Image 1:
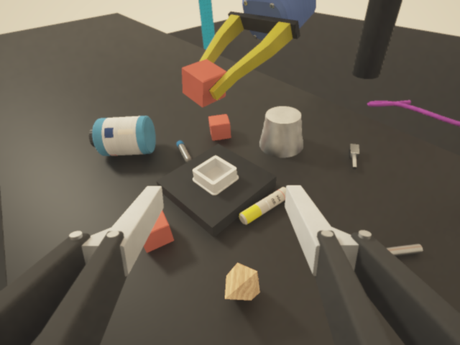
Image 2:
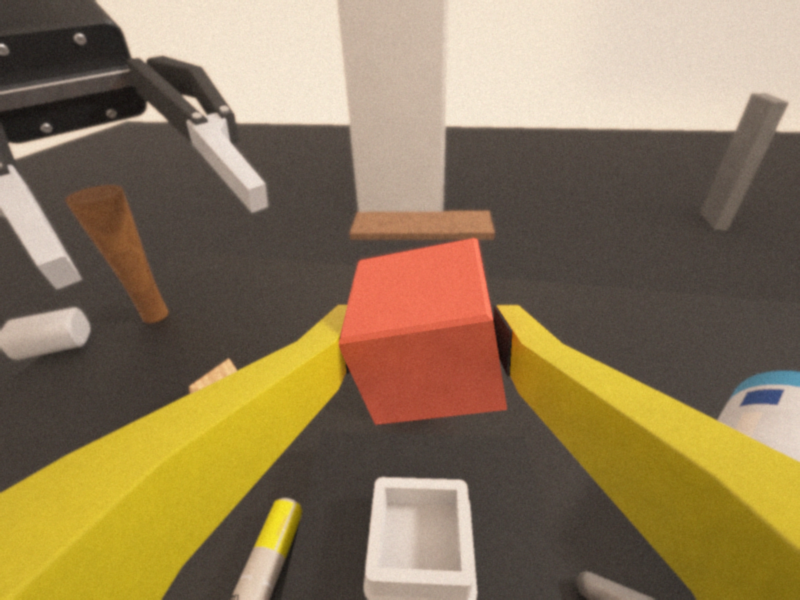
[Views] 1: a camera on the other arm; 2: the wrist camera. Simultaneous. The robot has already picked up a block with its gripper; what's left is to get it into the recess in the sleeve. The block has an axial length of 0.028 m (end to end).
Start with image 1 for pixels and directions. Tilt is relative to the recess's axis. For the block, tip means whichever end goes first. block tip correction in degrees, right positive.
8

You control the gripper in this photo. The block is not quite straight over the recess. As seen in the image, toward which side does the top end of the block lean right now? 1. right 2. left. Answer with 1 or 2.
1

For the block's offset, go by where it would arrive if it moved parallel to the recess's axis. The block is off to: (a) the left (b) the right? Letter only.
a

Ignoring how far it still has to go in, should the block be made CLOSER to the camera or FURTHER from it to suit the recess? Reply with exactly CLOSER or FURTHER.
CLOSER

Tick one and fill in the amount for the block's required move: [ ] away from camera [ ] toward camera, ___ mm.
Toward camera, 6 mm

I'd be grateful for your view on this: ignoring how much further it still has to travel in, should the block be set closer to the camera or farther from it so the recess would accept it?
closer

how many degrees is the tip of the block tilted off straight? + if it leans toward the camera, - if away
-9°

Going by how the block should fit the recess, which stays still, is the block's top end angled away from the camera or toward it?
The top end is angled 9 degrees toward the camera.
